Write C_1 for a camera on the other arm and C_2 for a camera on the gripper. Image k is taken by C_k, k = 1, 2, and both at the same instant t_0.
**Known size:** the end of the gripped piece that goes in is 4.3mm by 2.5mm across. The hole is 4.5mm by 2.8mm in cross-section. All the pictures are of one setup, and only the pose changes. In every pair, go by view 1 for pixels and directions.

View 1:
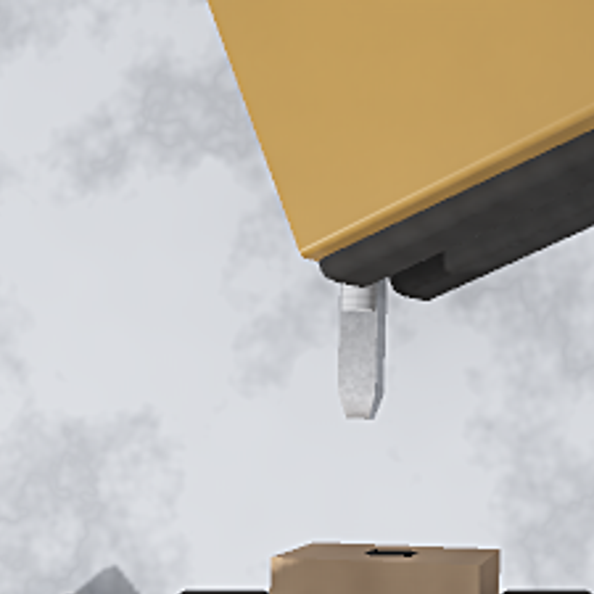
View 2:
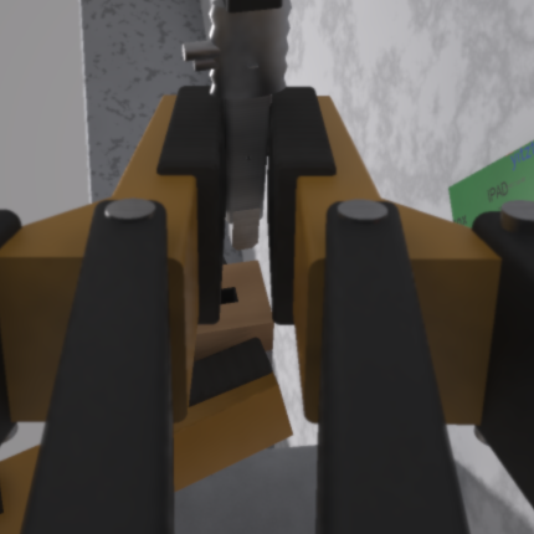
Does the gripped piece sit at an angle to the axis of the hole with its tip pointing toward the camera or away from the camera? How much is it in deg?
0.9° toward

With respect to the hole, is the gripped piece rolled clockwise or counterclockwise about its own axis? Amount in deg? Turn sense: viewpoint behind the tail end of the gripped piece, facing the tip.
1.1° counterclockwise

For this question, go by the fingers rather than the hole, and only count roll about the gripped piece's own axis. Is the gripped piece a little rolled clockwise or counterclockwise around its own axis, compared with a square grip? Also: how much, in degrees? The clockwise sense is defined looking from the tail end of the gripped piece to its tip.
12.1° counterclockwise
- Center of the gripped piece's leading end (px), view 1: (360, 418)

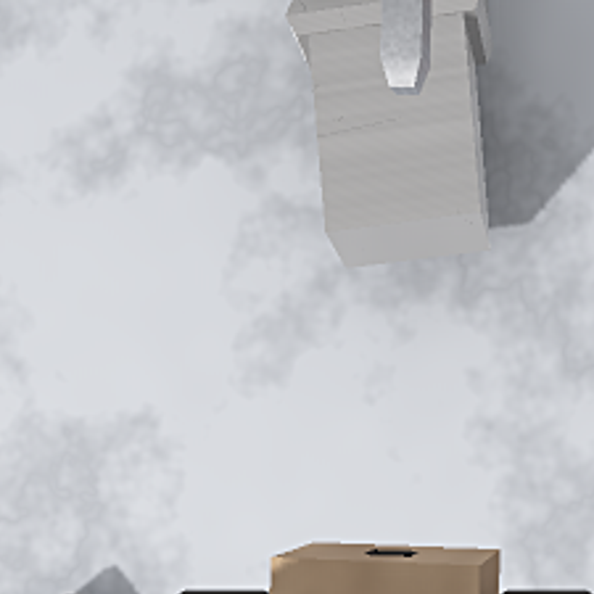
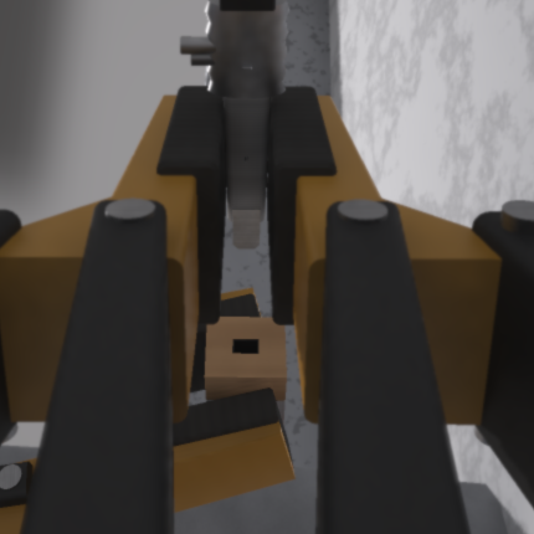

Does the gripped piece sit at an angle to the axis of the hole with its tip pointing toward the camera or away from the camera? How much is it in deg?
0.0°

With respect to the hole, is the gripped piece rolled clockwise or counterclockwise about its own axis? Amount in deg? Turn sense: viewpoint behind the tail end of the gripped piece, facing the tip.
0.0°

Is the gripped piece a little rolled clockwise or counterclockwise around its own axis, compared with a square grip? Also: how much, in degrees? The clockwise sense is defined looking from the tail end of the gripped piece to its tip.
0.0°
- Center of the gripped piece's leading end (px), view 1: (404, 90)

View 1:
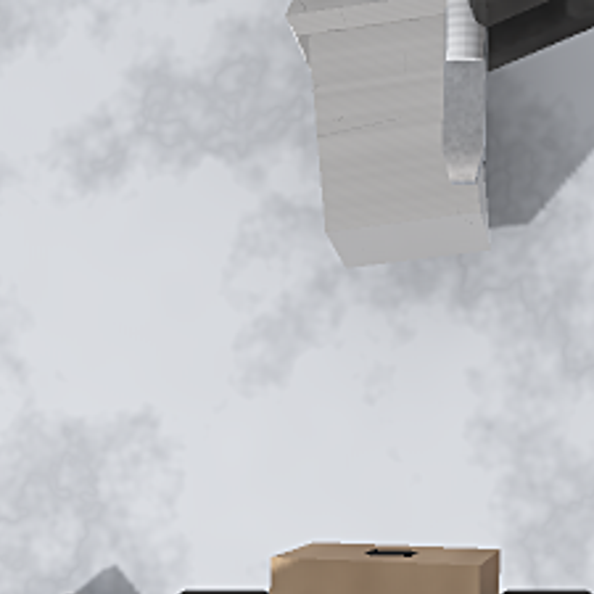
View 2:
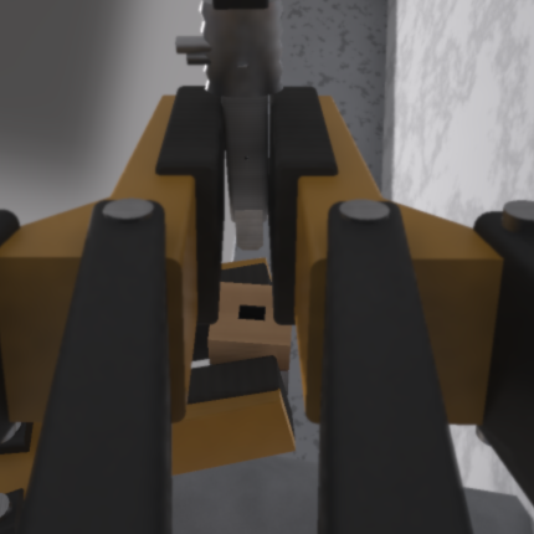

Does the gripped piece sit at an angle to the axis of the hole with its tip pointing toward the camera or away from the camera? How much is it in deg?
1.4° away

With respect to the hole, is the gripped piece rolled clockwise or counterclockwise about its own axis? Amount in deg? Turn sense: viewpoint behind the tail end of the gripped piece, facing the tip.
4.1° counterclockwise

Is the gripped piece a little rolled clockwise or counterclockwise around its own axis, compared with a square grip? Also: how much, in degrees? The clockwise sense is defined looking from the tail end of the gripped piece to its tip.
0.7° clockwise
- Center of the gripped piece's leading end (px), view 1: (463, 182)

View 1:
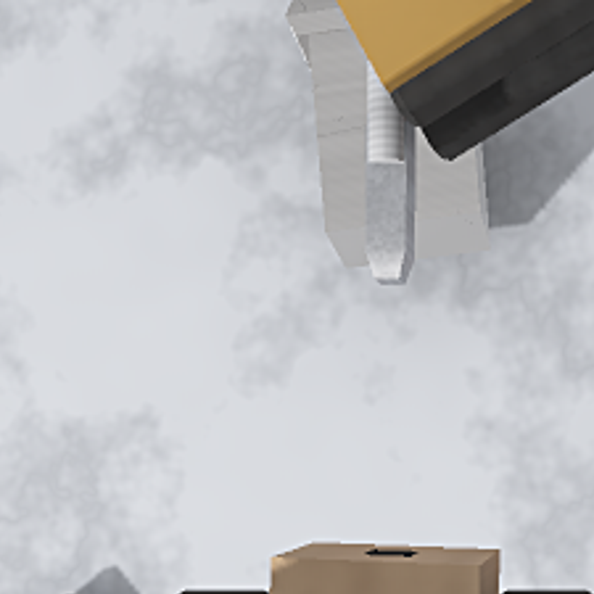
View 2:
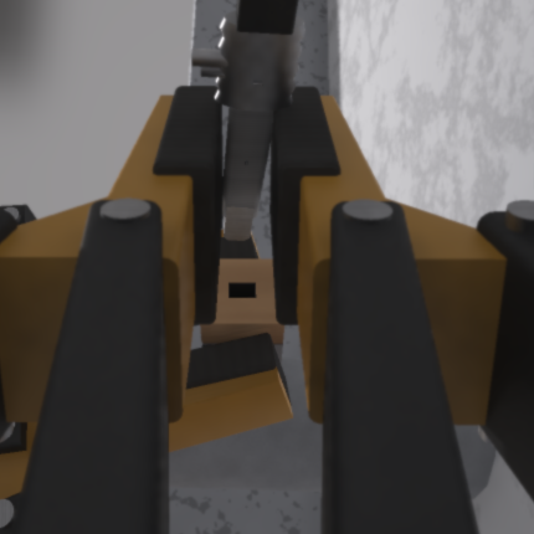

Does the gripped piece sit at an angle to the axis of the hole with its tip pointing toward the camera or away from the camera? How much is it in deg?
4.8° toward

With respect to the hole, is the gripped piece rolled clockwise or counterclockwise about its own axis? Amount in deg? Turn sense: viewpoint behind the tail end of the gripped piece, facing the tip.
0.3° clockwise

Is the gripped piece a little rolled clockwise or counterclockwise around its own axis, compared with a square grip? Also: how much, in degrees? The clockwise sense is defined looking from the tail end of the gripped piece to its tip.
0.4° counterclockwise
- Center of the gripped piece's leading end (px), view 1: (389, 282)

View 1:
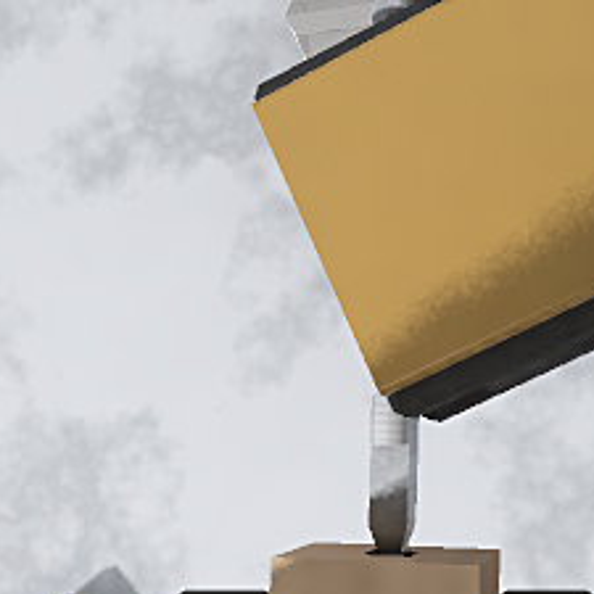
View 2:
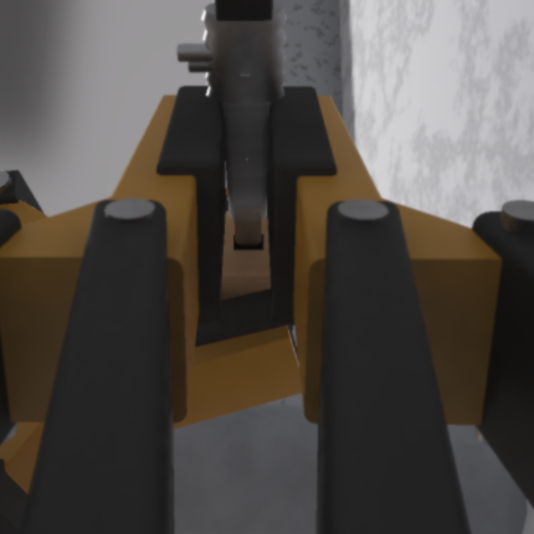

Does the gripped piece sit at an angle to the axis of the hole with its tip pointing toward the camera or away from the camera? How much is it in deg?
0.0°

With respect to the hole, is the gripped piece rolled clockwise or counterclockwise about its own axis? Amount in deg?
0.0°

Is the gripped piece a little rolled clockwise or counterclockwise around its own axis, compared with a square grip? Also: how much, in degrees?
0.0°
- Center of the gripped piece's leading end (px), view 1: (391, 550)
